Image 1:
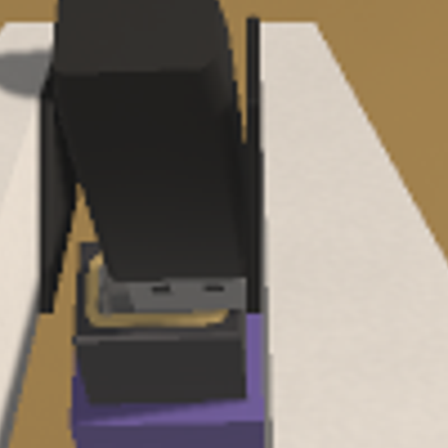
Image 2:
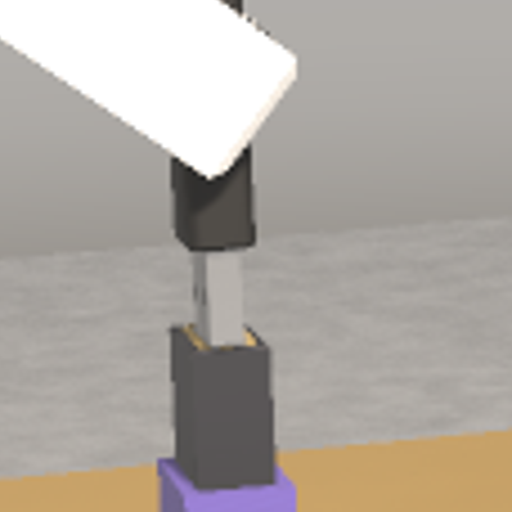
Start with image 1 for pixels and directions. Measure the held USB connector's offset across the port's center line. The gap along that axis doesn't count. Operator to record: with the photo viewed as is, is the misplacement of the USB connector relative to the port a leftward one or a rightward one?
Rightward
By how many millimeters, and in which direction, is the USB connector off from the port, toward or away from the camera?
1 mm toward the camera
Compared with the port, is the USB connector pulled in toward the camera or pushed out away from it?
Pulled in
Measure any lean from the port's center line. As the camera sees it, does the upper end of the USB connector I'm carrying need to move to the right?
Yes
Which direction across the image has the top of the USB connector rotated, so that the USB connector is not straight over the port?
Left
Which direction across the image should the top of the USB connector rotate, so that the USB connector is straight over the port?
Right
